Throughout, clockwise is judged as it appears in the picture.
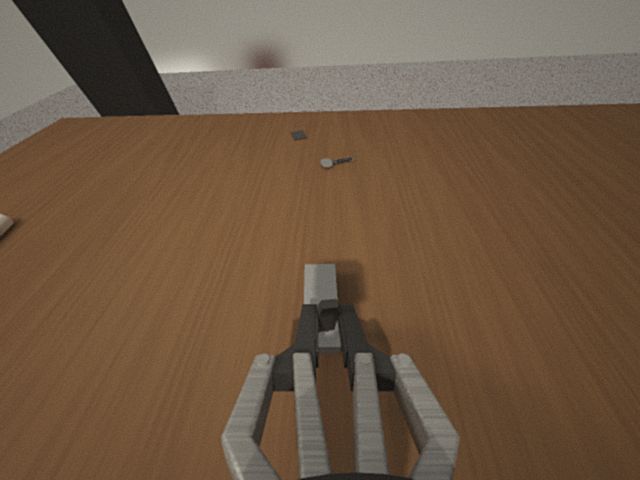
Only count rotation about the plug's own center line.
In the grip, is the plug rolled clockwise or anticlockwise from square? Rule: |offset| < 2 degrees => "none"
Anticlockwise
